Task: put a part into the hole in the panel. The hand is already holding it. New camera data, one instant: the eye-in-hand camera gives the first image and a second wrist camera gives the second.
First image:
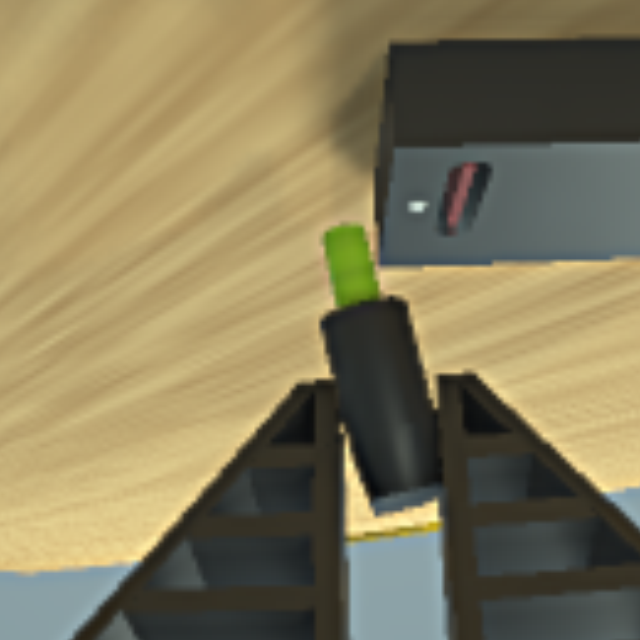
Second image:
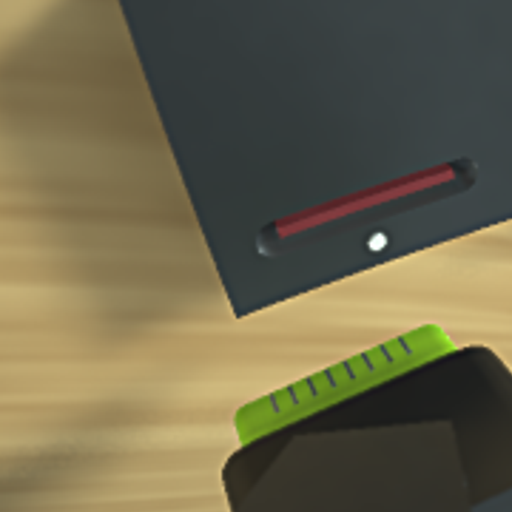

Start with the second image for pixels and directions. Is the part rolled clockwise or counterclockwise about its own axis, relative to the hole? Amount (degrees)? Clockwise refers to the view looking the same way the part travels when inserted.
counterclockwise, 3°
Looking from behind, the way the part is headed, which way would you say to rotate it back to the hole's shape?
Clockwise.
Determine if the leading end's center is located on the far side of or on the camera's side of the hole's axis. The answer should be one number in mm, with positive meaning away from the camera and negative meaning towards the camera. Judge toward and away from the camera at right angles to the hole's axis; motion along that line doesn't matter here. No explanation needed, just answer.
12.2
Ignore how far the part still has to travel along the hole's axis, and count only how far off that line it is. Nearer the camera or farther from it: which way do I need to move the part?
Nearer the camera.
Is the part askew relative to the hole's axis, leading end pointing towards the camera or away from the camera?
away
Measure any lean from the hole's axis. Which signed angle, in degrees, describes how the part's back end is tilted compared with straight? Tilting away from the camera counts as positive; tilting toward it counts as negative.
-11°
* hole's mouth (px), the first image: (461, 202)
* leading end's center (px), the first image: (346, 259)
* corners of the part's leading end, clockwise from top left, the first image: (320, 230), (363, 219), (369, 284), (332, 292)
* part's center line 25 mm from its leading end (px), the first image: (400, 476)
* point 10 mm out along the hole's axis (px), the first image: (466, 280)
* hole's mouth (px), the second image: (370, 205)
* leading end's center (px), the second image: (339, 377)
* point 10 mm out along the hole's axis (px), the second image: (405, 256)
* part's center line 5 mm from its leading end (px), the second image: (352, 402)
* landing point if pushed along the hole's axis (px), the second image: (314, 323)
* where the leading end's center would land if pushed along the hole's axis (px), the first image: (343, 177)
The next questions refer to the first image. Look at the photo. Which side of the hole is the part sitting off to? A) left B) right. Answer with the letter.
A
